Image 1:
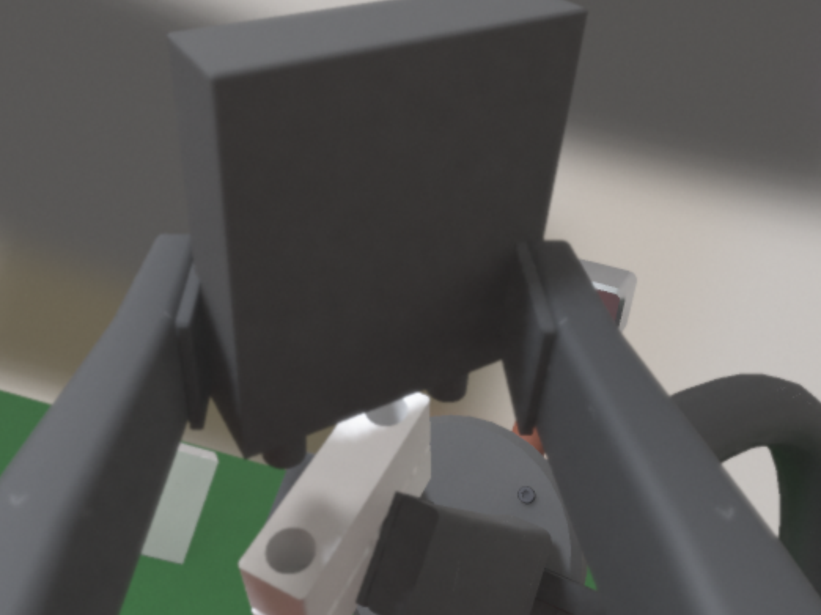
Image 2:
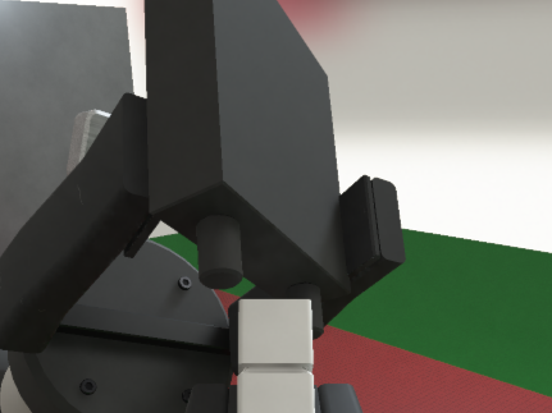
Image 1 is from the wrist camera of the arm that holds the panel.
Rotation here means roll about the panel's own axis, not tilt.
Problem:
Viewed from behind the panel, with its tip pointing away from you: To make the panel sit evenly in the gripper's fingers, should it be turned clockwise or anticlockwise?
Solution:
clockwise
